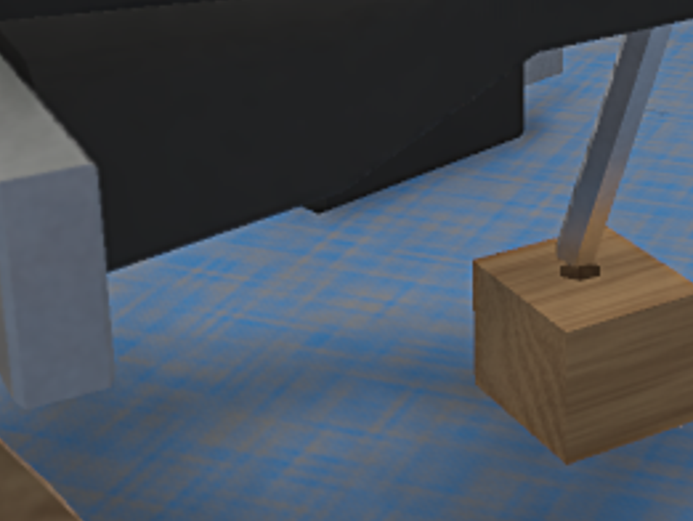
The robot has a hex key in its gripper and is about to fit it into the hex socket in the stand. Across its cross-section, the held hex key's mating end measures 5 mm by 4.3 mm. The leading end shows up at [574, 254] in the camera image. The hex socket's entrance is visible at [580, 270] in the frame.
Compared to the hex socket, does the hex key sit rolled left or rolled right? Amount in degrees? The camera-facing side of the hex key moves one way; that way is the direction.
Unclear from this view: somewhere between 23° left and 6° right. I'd look again from closer, or from another side.
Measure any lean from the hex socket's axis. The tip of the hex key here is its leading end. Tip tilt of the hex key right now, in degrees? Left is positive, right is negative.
+14°
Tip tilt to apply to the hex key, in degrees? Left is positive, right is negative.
-14°
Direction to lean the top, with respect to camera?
Away from the camera.
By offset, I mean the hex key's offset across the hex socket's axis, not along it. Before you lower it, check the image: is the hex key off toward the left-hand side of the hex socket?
Yes
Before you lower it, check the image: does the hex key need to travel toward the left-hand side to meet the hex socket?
No
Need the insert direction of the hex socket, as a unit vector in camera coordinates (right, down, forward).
[-0.01, 0.95, 0.30]
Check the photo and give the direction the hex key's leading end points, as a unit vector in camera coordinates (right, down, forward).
[-0.26, 0.81, 0.53]
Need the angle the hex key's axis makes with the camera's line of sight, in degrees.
50
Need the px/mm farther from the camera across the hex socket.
3.9
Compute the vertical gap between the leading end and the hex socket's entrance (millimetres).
2.0
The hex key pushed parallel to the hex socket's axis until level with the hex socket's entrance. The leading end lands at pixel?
[574, 270]
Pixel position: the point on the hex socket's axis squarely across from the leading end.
[580, 254]
